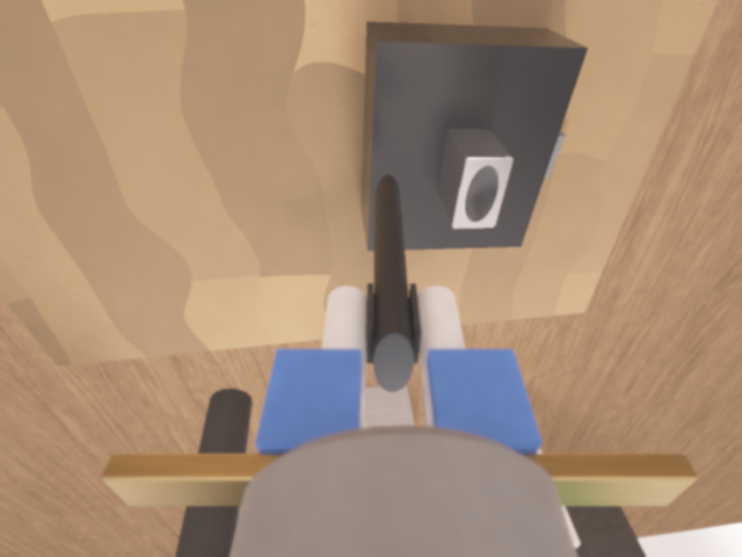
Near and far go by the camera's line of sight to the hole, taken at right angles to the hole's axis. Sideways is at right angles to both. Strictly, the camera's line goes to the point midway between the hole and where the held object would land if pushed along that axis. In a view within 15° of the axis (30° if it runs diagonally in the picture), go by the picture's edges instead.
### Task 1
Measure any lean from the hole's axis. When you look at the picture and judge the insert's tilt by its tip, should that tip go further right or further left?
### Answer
The tip should go further left.
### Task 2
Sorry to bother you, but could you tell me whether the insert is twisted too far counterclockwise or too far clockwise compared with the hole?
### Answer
Counterclockwise
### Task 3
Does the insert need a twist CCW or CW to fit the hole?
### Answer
It needs a 2.9° twist CW.
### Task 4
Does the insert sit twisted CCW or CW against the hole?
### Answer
It sits twisted 2.9° CCW.
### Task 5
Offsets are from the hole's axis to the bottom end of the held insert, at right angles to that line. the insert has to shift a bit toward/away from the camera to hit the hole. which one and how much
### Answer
away, 25.7 mm
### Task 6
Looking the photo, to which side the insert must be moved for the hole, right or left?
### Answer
Right
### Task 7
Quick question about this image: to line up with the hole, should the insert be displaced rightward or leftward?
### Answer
It should be displaced rightward.
